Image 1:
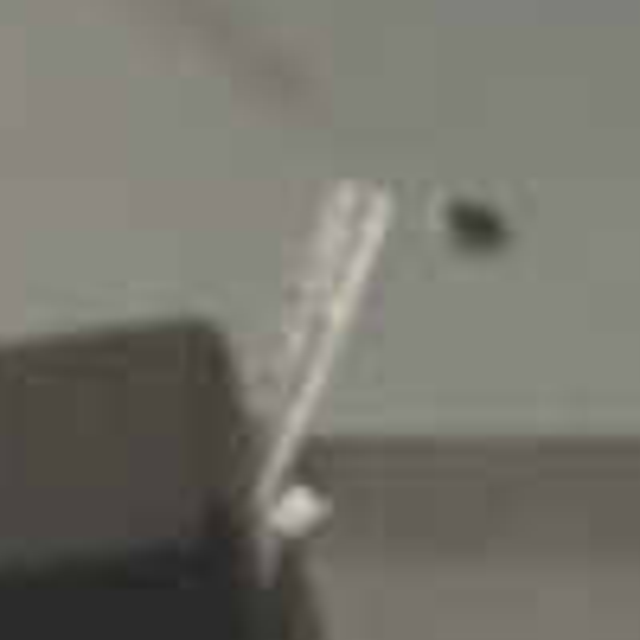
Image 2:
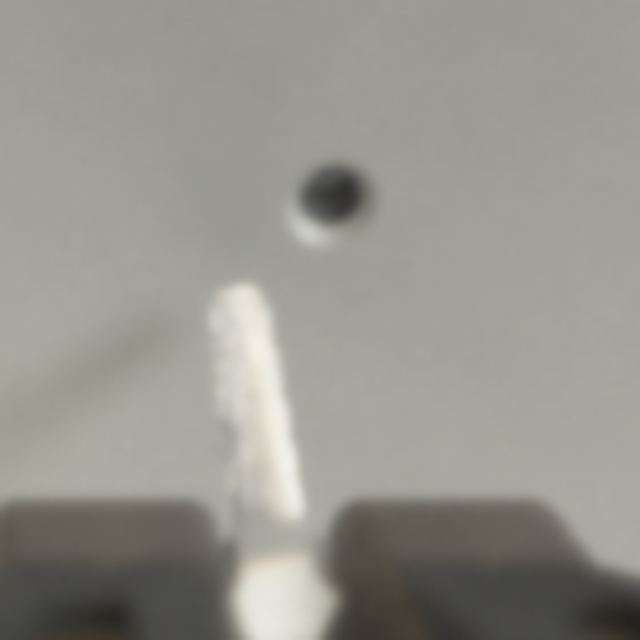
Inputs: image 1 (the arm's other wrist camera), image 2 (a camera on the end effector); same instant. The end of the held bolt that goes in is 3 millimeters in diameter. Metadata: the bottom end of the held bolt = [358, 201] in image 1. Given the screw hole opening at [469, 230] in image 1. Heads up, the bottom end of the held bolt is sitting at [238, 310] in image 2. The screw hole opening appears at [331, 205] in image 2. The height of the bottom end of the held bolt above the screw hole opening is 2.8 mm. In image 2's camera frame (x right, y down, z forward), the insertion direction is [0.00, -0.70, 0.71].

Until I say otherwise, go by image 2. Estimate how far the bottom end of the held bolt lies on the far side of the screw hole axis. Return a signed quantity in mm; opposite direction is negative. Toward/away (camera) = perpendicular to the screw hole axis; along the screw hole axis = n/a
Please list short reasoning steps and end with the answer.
Image 2: tip at [238, 310], screw hole at [331, 205]
Image 1: tip at [358, 201], screw hole at [469, 230]
Let g be the gap along the axis, d the offset away from image 2's camera, and s the offset to the right in image 2
s ≈ -5.5 mm
In image 2 it looks 3.8 mm out along the axis: 0.51 g + 0.86 d + 0.05 s = 3.8
In image 1 it looks 0.6 mm out along the axis: 0.79 g + 0.37 d + 0.49 s = 0.6
Solving: g = 2.7 mm, d = 3.1 mm
So: +3.1
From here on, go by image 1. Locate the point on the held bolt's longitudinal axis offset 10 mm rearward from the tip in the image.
[295, 354]
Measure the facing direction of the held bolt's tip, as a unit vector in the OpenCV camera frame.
[0.35, -0.64, 0.69]
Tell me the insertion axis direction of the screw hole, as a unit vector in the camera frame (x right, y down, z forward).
[0.35, -0.64, 0.69]
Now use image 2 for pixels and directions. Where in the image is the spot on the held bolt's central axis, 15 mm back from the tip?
[265, 494]
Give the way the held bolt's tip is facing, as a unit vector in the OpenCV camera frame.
[0.00, -0.70, 0.71]
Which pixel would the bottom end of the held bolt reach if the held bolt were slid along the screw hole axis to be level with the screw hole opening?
[234, 280]
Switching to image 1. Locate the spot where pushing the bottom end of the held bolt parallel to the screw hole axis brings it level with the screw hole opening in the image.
[375, 161]
